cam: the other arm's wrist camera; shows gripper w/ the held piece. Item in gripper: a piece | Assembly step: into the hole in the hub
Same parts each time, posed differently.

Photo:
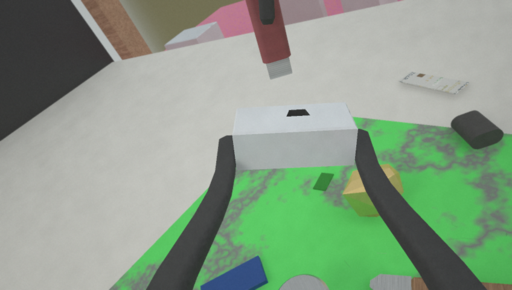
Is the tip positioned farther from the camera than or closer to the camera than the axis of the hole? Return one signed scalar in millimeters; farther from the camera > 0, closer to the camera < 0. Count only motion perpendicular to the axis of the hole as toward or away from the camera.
-0.5
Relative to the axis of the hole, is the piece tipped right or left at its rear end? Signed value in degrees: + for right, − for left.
-11
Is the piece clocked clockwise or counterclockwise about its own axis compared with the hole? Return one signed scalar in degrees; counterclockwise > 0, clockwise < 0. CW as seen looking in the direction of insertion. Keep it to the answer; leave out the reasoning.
5
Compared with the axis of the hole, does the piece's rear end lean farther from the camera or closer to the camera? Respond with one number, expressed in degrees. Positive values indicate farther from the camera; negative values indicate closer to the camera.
-5
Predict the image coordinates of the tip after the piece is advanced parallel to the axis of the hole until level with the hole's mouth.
(282, 113)

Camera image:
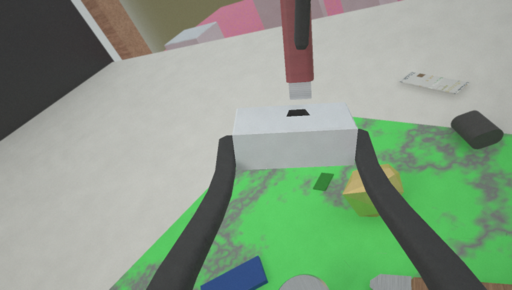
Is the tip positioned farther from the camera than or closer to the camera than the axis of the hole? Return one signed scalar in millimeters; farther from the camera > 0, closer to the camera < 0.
2.1
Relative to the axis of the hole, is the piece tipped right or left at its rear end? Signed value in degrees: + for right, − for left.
-3
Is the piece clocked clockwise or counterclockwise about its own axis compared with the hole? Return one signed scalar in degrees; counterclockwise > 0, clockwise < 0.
-9
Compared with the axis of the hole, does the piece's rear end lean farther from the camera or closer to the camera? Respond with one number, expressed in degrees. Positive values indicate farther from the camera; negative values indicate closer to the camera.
10
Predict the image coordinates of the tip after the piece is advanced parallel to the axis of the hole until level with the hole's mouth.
(301, 110)

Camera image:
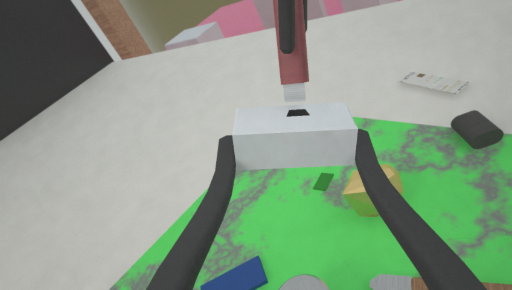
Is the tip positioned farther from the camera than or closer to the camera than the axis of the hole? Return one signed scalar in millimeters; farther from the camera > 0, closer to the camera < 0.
1.8
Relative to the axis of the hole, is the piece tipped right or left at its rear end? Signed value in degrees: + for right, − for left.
-4
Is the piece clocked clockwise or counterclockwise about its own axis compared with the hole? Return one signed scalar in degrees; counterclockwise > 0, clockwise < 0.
-17
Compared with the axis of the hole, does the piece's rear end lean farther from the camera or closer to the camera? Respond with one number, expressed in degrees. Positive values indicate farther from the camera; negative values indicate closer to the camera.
20
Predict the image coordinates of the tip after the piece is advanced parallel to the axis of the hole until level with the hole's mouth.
(296, 110)

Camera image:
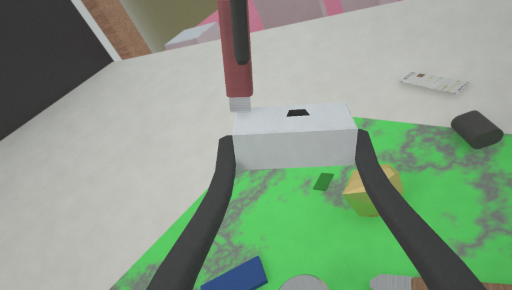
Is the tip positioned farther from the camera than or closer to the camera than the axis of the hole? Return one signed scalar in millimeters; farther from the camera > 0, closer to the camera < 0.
3.7
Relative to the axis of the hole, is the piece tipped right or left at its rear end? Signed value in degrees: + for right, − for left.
1
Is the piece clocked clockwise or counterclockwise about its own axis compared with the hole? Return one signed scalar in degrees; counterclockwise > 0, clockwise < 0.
-3
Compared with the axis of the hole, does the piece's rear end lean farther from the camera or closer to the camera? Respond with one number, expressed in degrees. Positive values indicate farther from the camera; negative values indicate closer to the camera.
4
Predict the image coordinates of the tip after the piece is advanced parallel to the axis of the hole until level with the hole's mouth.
(241, 111)

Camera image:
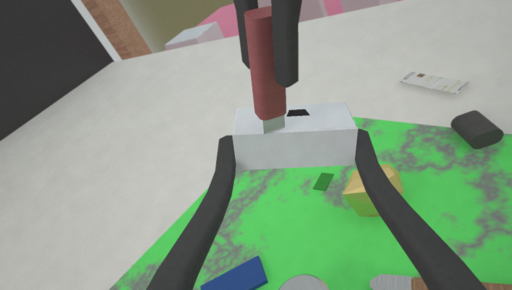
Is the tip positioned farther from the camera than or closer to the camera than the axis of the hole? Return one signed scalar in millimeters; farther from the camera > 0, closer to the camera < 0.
-11.7
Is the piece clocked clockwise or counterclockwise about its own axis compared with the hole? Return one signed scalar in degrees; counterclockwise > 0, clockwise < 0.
24
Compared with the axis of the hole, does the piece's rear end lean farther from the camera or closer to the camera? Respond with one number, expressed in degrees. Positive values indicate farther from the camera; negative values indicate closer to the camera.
-7
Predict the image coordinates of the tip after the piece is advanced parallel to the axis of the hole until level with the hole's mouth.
(271, 129)

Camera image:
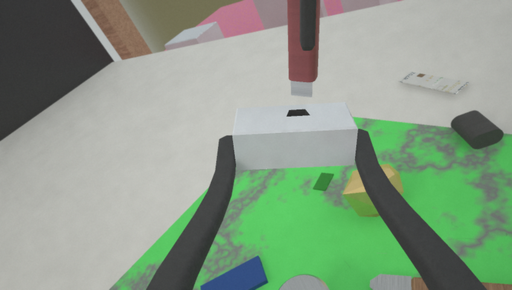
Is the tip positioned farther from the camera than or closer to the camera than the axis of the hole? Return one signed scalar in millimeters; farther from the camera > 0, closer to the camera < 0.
3.7
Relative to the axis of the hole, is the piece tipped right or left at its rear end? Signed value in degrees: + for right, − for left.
0
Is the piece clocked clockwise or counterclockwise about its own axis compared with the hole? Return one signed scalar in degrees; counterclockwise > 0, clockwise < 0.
-19
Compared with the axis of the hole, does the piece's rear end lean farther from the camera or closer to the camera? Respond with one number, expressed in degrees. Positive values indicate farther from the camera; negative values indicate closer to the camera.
-3
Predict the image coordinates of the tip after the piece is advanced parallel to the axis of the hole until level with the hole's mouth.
(303, 108)

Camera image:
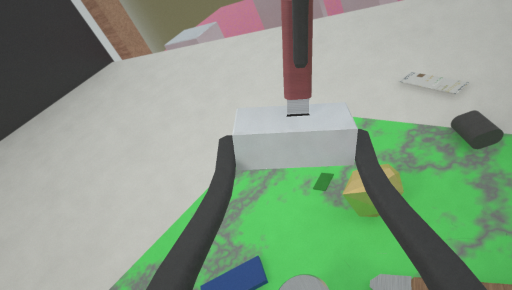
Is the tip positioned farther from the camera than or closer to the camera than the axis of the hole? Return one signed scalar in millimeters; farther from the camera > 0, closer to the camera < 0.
0.0
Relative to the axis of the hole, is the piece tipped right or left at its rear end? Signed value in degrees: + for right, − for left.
0
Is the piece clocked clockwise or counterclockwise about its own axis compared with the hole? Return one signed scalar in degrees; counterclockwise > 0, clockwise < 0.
0
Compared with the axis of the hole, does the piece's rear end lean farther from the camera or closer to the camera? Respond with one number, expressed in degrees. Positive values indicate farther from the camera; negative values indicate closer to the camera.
0
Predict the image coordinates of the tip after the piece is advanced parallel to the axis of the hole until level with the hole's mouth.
(297, 112)
